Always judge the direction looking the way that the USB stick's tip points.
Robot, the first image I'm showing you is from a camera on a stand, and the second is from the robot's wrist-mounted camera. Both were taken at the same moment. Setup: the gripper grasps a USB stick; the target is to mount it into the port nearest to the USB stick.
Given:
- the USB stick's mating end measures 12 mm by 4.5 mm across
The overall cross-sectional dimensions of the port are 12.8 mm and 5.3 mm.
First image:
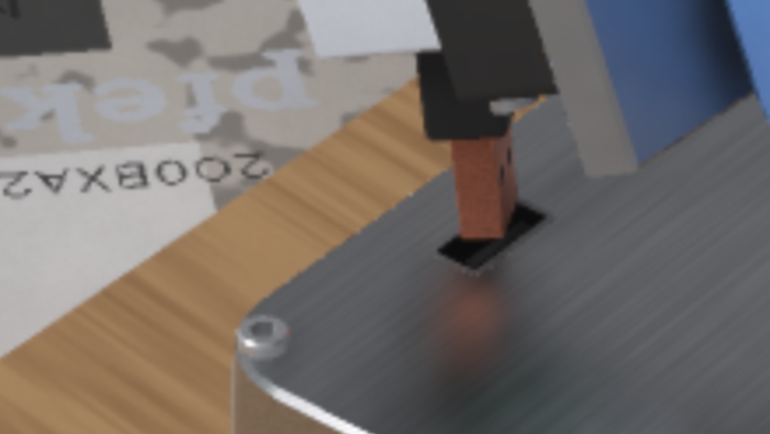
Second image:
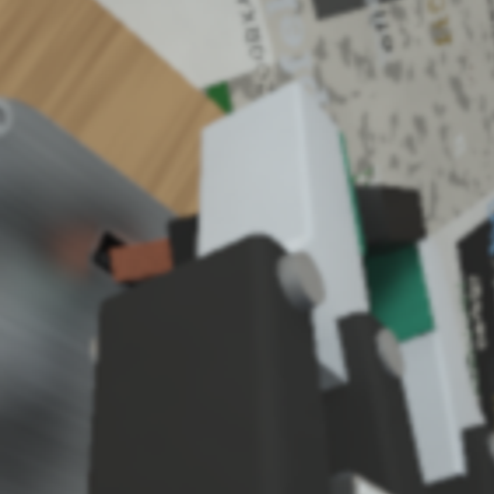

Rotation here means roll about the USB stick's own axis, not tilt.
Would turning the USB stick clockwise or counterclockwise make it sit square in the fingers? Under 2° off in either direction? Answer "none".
Clockwise

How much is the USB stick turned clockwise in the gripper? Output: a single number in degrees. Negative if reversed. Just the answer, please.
-30
